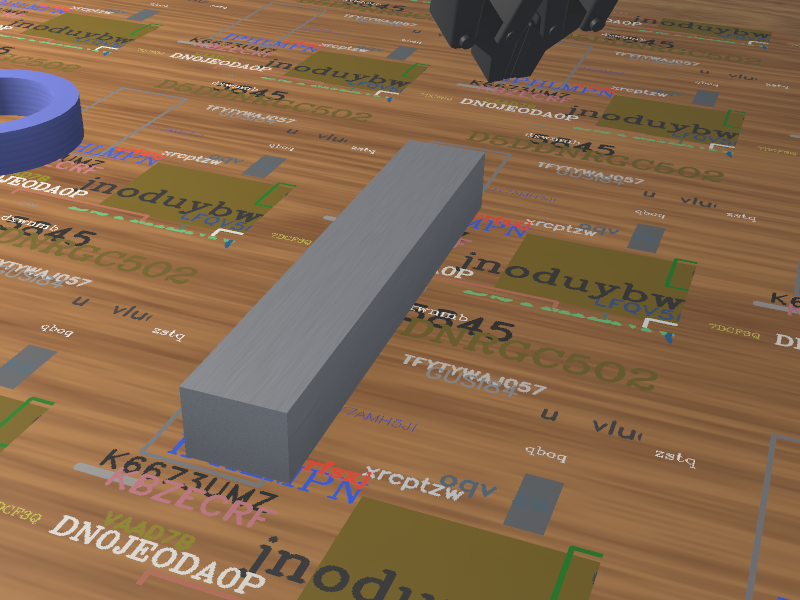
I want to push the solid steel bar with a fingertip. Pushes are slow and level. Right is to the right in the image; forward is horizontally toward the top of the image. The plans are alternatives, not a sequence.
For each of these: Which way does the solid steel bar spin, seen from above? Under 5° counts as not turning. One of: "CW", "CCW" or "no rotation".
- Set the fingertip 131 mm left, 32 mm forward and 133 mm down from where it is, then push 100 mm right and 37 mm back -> CCW
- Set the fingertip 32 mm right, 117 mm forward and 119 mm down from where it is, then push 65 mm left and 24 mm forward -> CCW
